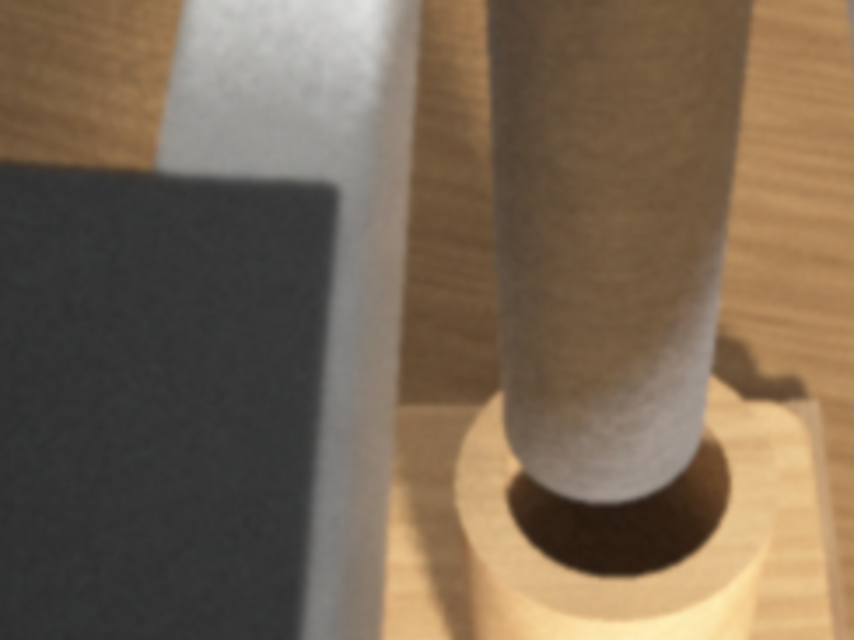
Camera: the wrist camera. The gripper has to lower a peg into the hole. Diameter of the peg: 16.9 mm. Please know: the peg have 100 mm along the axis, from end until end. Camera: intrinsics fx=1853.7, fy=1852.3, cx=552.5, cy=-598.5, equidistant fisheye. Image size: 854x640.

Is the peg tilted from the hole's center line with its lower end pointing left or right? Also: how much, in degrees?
0°

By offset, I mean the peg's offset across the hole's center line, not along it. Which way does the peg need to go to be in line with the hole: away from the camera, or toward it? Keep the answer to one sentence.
It needs to go toward the camera.

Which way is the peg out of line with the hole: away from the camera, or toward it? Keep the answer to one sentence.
It is out of line away from the camera.

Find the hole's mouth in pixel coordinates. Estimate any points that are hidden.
[617, 481]

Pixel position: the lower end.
[603, 416]

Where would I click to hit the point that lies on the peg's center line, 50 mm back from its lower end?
[617, 44]

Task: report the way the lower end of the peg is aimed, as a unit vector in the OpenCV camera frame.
[0.00, 0.87, 0.49]

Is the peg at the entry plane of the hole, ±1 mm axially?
No

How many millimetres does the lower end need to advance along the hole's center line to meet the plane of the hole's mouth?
8.0 mm

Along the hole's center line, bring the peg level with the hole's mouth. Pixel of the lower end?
[601, 459]

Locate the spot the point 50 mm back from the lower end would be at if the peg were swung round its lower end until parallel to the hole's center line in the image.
[618, 44]
